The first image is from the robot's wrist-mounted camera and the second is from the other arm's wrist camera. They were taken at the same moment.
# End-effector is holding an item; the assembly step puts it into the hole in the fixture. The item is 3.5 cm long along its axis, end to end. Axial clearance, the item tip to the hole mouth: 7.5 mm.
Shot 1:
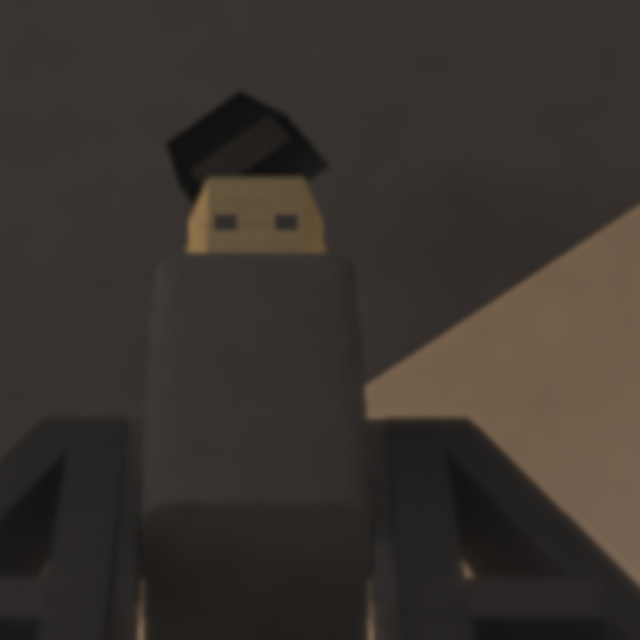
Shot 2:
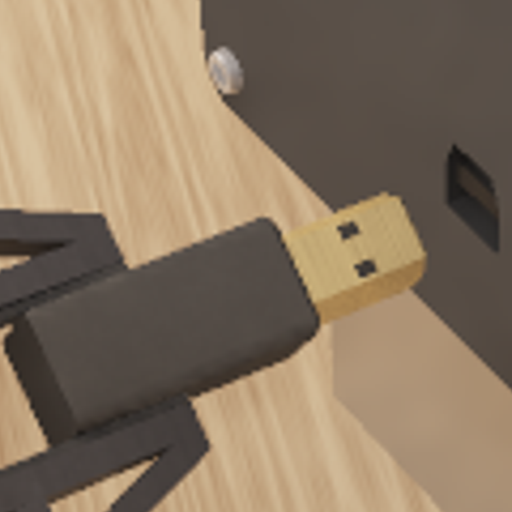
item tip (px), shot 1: (256, 228)
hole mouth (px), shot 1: (240, 160)
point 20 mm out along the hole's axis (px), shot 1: (247, 322)
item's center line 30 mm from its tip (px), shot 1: (256, 534)
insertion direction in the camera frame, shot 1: [-0.03, -0.45, 0.89]
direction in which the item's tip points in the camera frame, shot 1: [0.00, -0.47, 0.88]
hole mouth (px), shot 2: (472, 195)
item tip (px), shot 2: (401, 237)
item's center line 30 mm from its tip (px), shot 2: (93, 363)
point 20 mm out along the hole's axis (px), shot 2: (277, 279)
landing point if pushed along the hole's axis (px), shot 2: (472, 206)
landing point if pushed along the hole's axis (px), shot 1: (253, 172)

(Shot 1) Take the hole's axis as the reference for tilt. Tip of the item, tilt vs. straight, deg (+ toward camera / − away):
2°

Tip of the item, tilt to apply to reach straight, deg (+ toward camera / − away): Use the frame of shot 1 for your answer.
-2°

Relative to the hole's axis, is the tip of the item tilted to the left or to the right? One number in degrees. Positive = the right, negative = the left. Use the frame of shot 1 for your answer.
1

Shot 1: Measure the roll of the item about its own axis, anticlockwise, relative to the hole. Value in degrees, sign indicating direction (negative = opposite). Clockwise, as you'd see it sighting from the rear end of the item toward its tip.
-38

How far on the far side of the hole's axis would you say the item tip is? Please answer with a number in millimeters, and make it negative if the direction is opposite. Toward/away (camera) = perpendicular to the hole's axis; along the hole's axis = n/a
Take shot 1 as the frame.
0.9

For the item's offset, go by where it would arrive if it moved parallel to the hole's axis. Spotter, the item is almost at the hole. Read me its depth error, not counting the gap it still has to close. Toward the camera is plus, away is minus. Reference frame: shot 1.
-0.9 mm
